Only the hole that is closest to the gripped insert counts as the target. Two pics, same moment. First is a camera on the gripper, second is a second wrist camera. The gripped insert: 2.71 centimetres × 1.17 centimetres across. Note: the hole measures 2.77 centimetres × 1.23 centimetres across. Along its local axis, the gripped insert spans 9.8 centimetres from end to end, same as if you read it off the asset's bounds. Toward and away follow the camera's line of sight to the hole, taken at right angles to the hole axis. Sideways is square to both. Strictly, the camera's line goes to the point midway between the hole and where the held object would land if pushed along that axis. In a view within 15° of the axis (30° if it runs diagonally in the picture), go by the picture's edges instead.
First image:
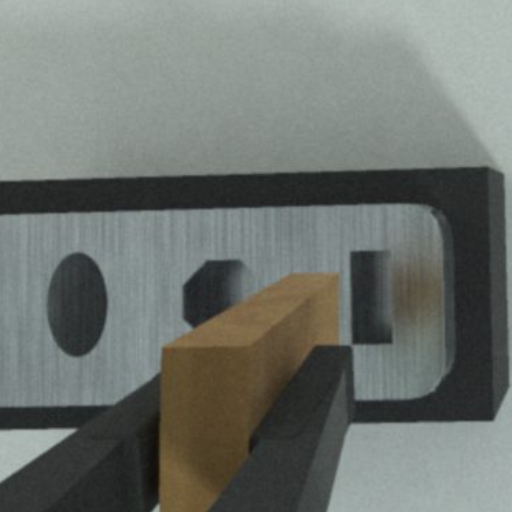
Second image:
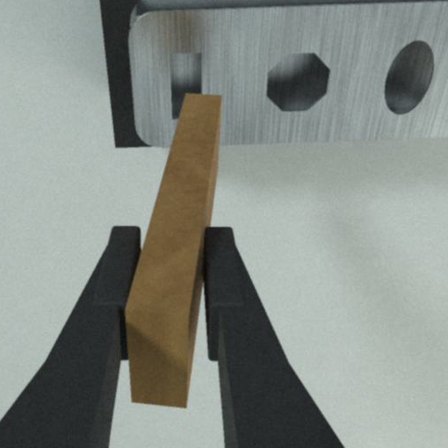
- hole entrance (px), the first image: (371, 297)
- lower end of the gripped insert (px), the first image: (314, 327)
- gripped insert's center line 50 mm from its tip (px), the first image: (274, 370)
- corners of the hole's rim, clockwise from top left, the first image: (349, 251), (390, 250), (392, 344), (351, 345)
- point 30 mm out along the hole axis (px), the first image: (342, 308)
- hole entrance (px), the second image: (186, 87)
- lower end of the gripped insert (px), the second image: (202, 132)
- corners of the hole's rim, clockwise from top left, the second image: (169, 54), (202, 52), (201, 118), (172, 119)
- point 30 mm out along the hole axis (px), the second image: (190, 123)
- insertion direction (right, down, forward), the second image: [-0.03, -0.62, 0.79]
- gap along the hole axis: 42.7 mm
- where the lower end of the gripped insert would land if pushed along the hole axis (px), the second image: (195, 79)
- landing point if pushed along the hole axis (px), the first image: (359, 308)
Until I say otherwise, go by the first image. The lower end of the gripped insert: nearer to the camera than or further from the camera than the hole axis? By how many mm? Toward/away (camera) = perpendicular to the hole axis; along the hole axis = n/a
further, 4.4 mm
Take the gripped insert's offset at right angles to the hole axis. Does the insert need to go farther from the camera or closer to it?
Closer to the camera, by 4.4 mm.
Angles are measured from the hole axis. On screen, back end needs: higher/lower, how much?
Higher, 5°
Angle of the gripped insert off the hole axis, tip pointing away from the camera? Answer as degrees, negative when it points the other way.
8
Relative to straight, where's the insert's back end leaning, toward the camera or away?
It's leaning toward the camera.
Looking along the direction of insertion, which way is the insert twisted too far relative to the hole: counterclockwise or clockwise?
clockwise
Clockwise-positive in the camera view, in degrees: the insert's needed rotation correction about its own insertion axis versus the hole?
-2°
